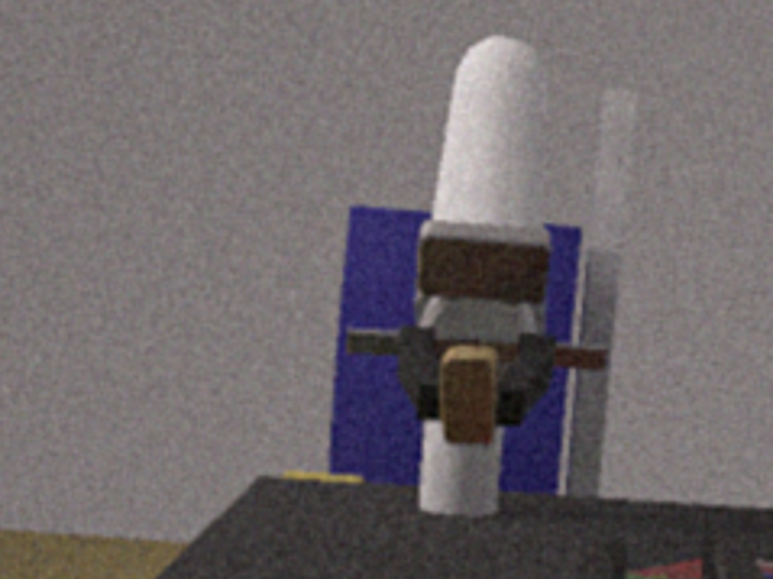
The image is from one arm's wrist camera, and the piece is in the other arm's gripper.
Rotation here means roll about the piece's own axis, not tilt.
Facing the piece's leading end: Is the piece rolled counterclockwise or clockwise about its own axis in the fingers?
Counterclockwise

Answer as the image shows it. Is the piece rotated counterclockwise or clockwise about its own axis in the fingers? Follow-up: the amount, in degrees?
5° counterclockwise
